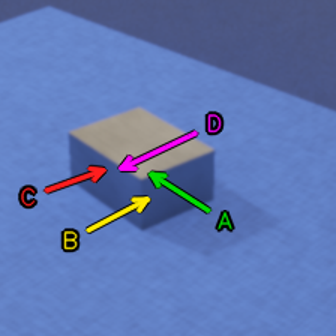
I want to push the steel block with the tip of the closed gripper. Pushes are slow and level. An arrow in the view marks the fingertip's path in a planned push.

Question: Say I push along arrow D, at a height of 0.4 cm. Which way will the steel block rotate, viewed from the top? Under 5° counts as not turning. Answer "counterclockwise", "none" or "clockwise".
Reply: counterclockwise
